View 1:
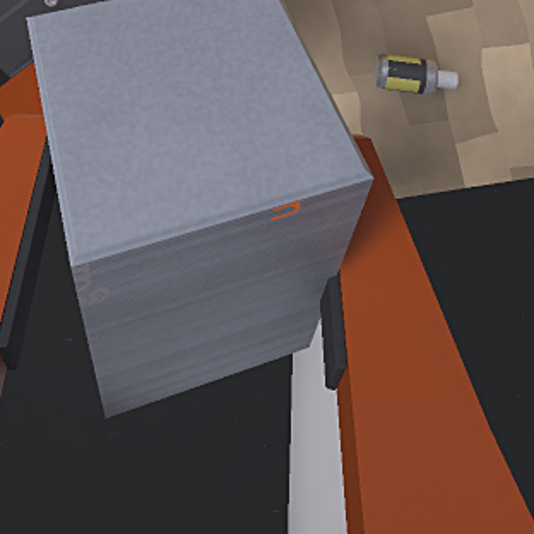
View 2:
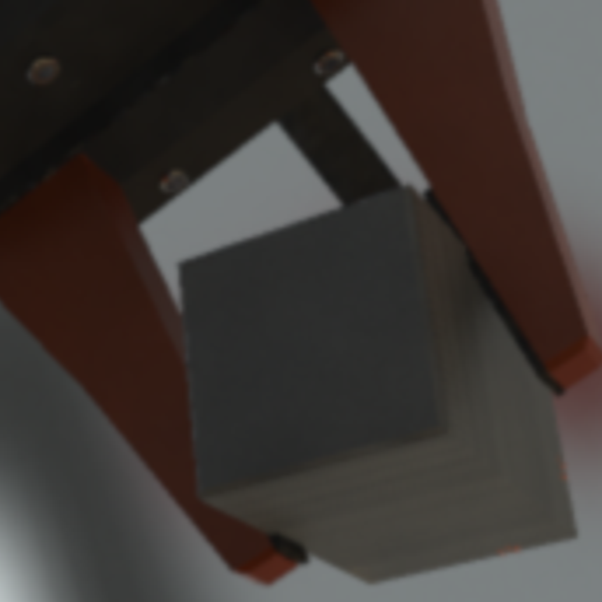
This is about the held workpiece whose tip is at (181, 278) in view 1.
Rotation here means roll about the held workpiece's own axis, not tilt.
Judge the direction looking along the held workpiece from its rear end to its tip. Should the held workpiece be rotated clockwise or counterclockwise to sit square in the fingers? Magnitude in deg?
clockwise, 20°
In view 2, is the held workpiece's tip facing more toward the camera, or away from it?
toward
